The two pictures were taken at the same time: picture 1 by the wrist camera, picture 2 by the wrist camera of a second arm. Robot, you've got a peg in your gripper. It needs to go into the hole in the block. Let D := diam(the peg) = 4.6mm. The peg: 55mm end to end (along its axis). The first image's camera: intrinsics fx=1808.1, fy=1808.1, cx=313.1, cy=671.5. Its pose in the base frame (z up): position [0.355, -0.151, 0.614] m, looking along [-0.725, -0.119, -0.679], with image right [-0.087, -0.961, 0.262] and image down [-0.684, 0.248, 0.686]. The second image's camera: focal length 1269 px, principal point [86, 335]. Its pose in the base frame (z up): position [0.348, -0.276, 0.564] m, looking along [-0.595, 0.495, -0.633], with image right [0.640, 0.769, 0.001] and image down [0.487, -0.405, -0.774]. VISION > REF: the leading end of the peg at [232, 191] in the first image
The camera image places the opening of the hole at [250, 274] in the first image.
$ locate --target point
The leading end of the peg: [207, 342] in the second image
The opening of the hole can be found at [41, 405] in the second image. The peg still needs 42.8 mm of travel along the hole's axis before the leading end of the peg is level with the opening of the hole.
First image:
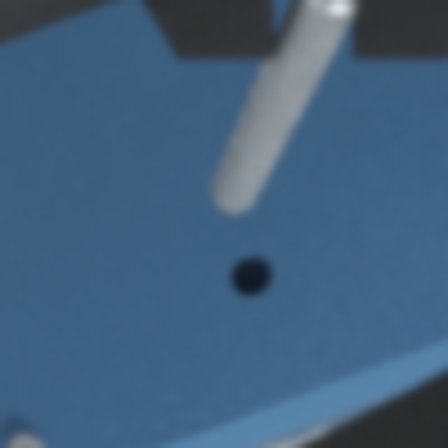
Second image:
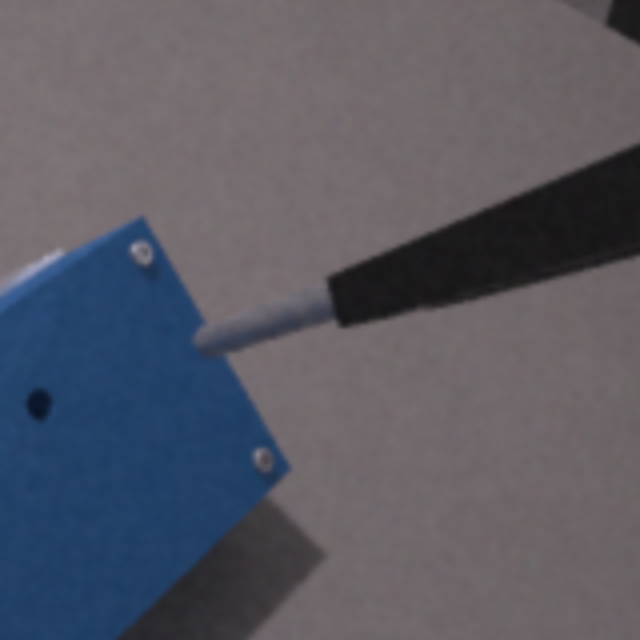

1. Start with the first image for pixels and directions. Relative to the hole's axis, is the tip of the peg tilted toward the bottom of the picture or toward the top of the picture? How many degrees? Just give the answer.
1 deg down

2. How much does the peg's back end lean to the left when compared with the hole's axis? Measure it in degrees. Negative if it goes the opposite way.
-10

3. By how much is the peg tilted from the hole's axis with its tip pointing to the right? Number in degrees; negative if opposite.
-10

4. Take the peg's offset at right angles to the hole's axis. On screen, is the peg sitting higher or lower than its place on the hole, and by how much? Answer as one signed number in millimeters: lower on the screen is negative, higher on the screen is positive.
-1.1 mm
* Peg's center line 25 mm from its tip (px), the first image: [271, 112]
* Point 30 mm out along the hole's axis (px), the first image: [241, 213]
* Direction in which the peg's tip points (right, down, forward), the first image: [-0.18, 0.02, 0.98]
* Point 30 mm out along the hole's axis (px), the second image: [151, 369]
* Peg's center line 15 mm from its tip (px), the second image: [266, 322]
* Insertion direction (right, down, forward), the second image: [-0.56, 0.22, 0.80]
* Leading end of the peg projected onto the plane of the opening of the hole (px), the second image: [41, 398]
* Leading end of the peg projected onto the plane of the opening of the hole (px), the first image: [247, 283]

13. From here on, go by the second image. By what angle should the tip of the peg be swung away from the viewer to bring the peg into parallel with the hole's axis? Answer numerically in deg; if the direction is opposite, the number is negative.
-10
